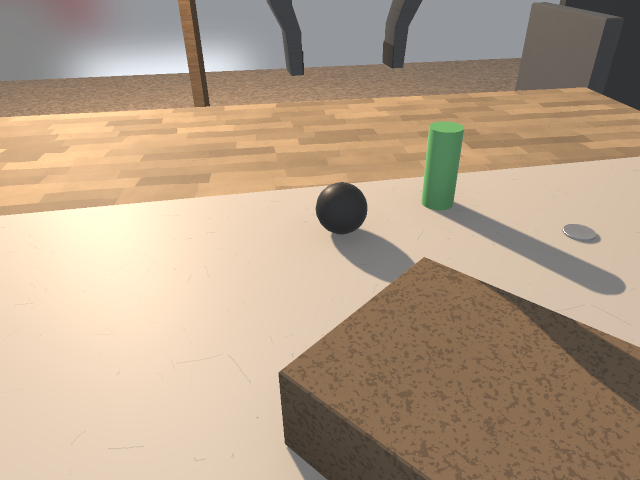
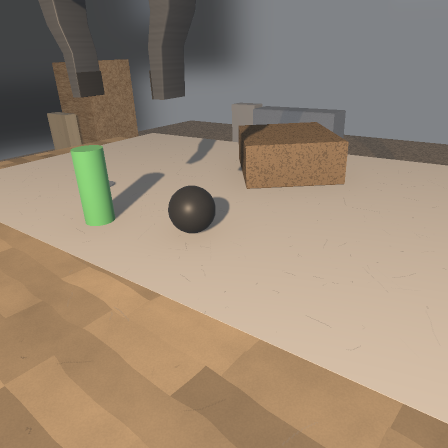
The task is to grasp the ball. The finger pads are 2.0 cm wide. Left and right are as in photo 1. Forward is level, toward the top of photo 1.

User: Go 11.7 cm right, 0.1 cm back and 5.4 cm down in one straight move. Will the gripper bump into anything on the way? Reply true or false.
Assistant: true
